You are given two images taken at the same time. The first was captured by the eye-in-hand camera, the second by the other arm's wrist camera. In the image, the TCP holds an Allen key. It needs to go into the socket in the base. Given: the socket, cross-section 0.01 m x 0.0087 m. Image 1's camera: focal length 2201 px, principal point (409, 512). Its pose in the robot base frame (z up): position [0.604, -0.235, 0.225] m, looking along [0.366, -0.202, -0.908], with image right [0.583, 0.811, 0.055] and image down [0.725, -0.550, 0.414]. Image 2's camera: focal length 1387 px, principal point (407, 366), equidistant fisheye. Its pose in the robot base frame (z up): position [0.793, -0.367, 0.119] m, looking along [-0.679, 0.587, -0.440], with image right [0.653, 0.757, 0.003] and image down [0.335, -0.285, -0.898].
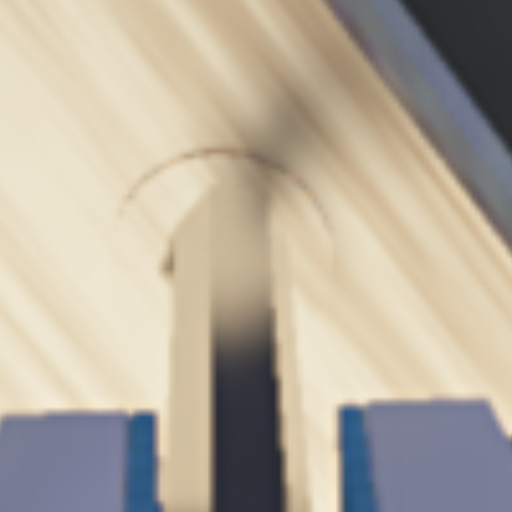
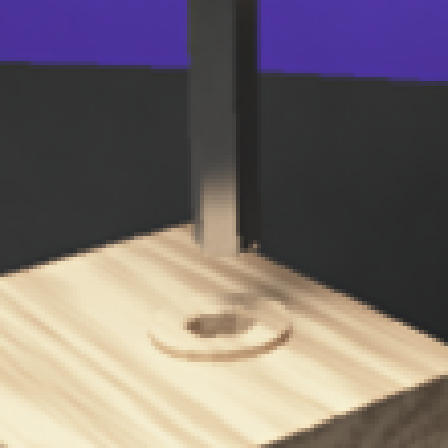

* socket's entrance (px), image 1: (221, 263)
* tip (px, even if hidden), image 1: (231, 232)
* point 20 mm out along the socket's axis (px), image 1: (215, 343)
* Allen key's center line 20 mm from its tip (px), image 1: (233, 324)
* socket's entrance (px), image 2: (219, 321)
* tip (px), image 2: (226, 246)
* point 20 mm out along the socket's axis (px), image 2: (212, 180)
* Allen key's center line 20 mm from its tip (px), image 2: (224, 105)
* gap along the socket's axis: 0.87 cm
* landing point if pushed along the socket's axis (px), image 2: (229, 305)
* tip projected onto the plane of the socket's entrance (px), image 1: (233, 202)
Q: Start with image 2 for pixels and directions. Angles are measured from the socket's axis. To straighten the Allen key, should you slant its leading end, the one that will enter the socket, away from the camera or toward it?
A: toward
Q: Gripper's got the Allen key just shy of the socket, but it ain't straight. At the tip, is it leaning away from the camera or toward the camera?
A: Away
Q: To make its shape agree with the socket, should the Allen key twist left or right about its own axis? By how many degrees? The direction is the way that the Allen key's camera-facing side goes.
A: right, 16 degrees
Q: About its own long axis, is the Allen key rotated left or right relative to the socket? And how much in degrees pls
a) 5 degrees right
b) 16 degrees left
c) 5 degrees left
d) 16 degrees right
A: b
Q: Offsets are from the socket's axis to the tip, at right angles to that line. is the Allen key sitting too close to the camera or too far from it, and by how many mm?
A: too far from the camera, 5.4 mm
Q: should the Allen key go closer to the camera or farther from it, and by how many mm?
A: closer to the camera, 5.4 mm
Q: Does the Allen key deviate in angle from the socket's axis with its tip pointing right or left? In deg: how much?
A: left, 1 degree
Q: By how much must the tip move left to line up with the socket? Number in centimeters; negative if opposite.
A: 0.15
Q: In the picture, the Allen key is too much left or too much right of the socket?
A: Too much right
